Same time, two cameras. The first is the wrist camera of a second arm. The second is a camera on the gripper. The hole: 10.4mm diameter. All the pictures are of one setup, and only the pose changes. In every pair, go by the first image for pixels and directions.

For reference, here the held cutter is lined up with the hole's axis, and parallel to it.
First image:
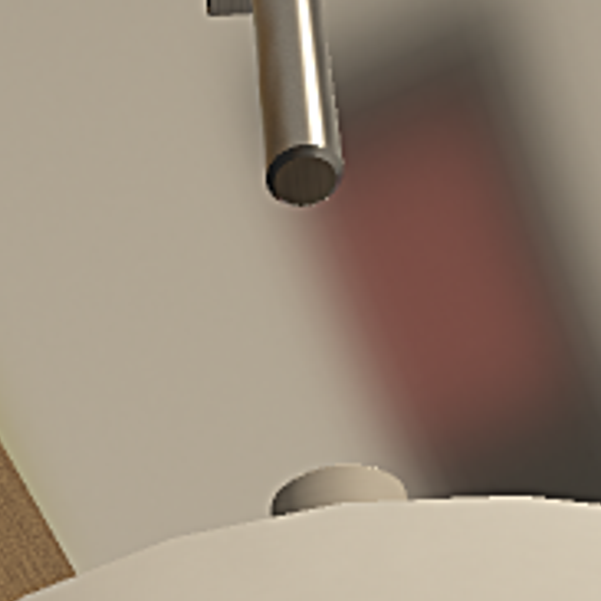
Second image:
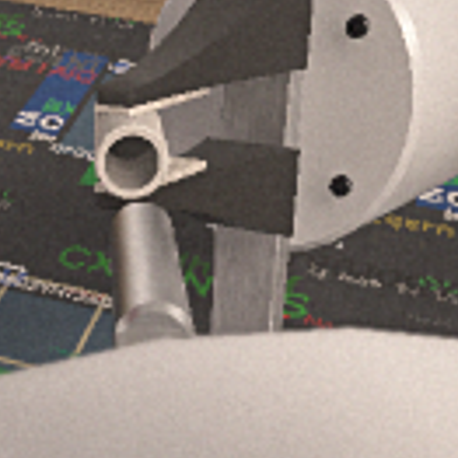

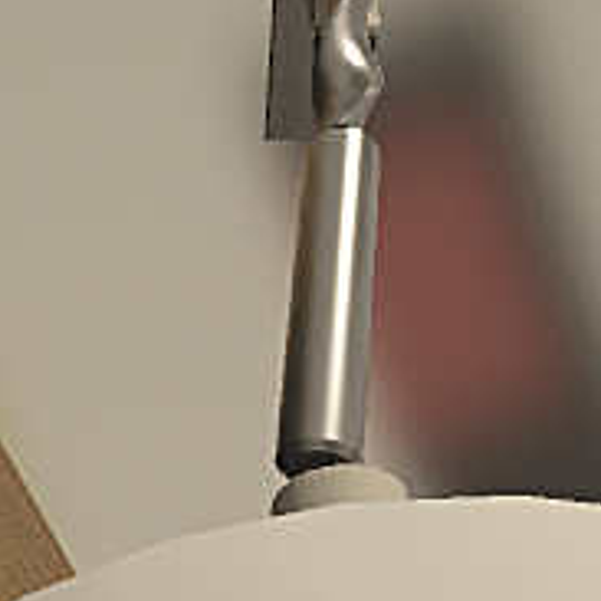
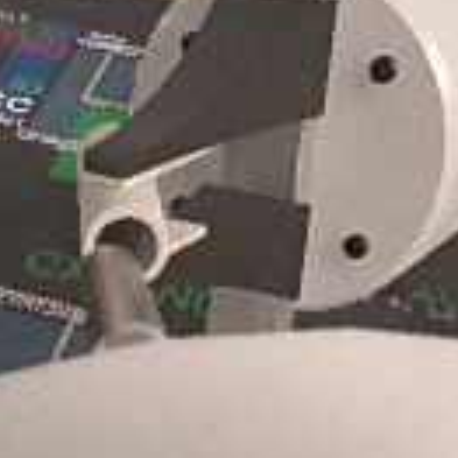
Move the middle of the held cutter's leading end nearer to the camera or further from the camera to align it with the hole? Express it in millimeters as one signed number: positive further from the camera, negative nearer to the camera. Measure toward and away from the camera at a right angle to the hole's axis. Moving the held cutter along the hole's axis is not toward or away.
-3
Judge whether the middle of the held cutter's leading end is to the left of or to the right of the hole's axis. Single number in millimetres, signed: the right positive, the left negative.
-2
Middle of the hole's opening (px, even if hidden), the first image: (338, 501)

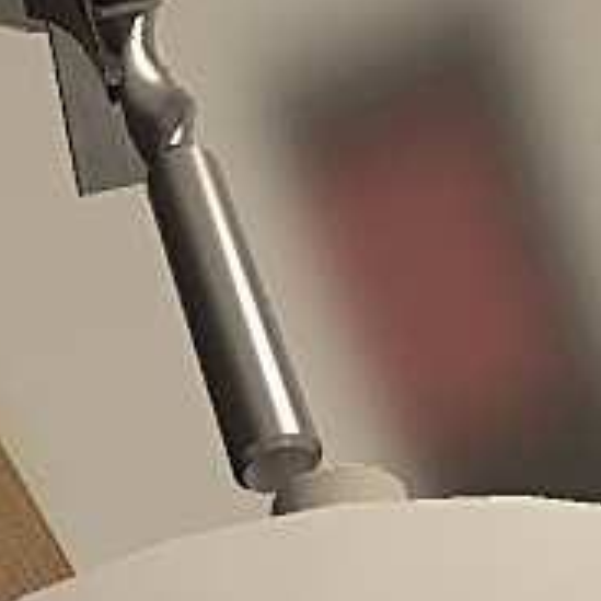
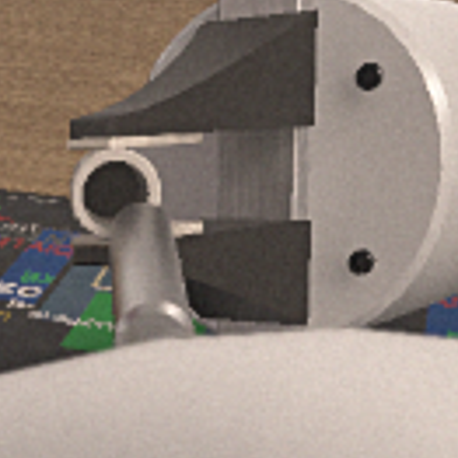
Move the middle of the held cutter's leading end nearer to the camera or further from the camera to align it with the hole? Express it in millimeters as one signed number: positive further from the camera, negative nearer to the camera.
+3
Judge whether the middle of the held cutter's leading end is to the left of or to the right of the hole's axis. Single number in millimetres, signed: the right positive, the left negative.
-6
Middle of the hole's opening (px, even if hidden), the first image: (338, 501)

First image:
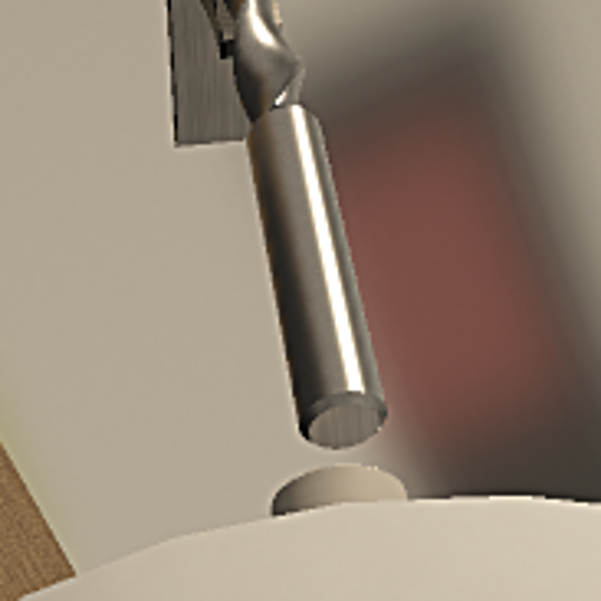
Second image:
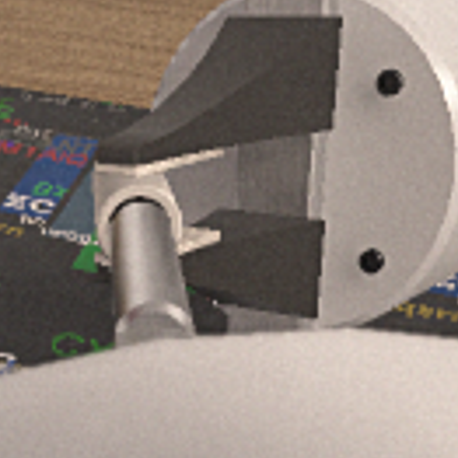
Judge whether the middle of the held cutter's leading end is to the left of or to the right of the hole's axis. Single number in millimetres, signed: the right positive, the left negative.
+1
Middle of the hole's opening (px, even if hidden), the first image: (338, 501)
